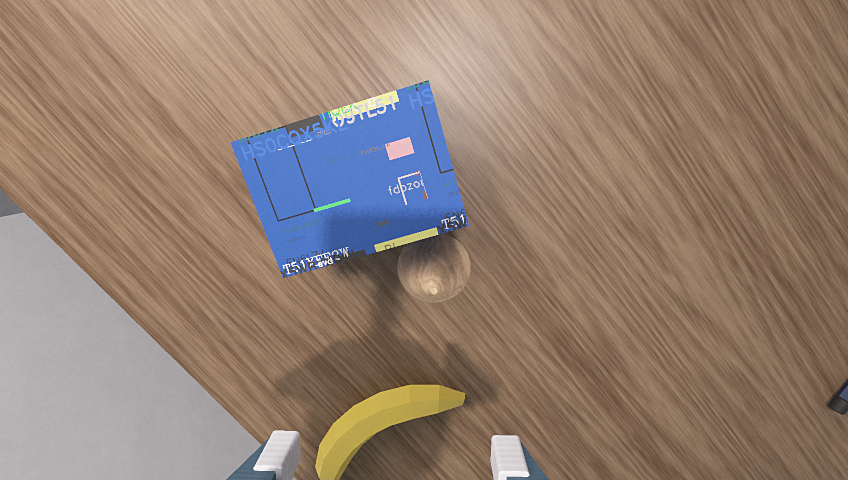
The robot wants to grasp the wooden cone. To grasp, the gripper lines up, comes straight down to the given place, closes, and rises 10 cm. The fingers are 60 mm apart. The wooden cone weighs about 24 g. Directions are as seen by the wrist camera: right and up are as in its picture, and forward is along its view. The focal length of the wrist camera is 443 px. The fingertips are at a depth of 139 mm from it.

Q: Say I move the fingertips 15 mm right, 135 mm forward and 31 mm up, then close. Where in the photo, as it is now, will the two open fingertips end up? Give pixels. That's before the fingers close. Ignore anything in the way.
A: (385, 293) and (482, 294)

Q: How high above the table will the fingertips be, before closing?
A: 52 mm

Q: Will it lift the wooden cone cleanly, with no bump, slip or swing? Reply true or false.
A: false

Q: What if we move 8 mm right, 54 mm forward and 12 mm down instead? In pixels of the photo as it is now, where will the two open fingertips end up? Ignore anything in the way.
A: (352, 414) and (489, 417)

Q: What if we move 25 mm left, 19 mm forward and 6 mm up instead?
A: (245, 403) and (412, 407)

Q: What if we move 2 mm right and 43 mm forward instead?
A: (333, 396) and (478, 399)

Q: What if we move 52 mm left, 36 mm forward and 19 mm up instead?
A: (194, 354) and (344, 357)

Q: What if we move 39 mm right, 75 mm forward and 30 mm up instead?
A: (424, 311) and (548, 313)

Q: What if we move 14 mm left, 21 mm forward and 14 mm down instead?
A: (277, 456) and (442, 460)

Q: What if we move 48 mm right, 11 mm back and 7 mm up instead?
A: (456, 439) and (665, 444)
